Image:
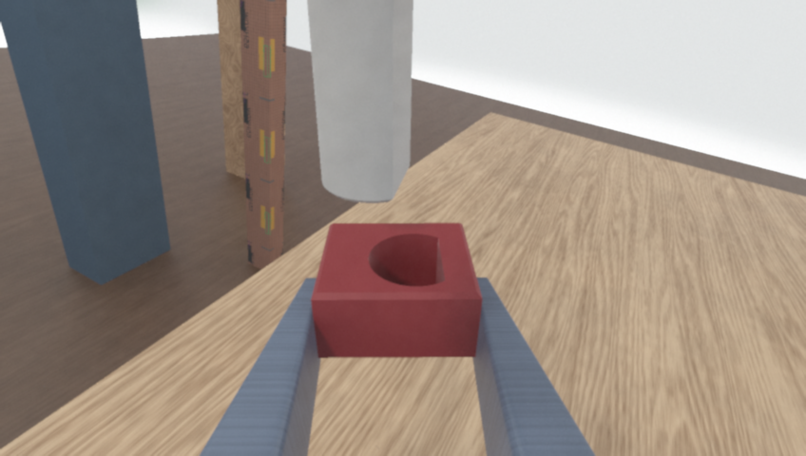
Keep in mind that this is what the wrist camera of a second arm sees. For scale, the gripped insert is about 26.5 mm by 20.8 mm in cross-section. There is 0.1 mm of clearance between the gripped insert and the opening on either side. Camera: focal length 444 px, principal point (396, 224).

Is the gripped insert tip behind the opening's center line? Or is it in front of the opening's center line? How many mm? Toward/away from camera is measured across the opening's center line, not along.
0.1 mm in front

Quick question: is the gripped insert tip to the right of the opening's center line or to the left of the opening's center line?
left

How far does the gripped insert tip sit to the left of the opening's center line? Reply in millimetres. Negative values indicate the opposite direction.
11.2

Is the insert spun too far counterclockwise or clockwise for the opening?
Clockwise
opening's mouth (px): (414, 257)
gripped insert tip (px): (373, 182)
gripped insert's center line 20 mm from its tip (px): (372, 105)
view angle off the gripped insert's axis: 65.9°
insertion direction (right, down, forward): [0.00, 0.87, 0.50]
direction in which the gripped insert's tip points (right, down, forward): [-0.01, 0.87, 0.49]
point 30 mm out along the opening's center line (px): (416, 160)
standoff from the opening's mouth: 23.9 mm
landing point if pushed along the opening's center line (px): (375, 258)
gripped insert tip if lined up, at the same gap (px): (416, 182)
